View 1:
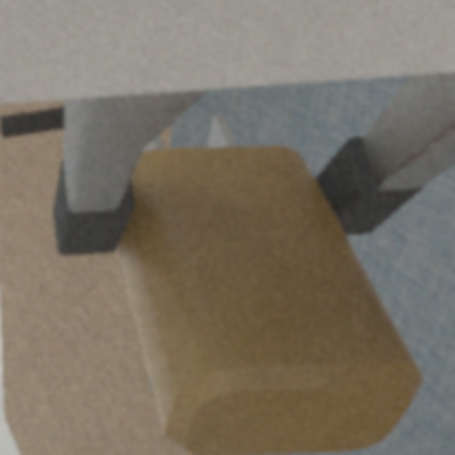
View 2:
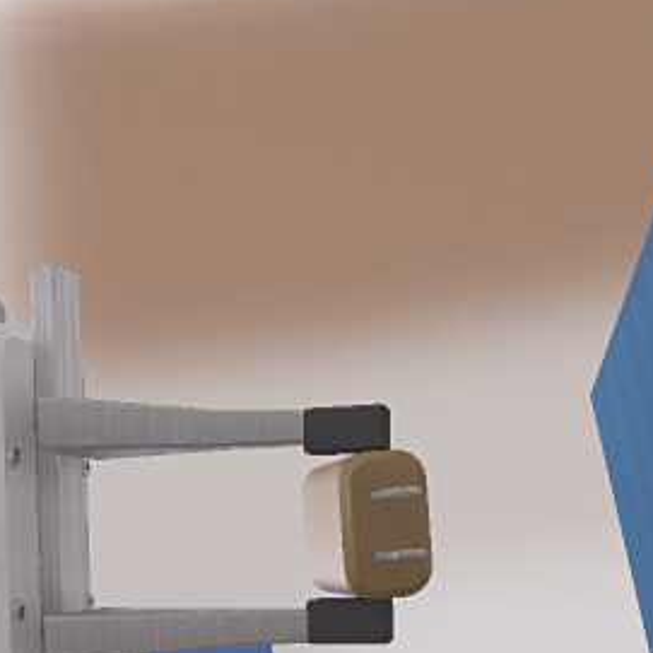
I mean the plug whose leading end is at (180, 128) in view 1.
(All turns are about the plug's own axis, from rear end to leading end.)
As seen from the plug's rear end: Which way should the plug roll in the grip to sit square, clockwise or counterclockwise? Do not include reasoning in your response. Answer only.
Counterclockwise
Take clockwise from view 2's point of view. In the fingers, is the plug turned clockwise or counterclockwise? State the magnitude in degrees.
Counterclockwise, 3°
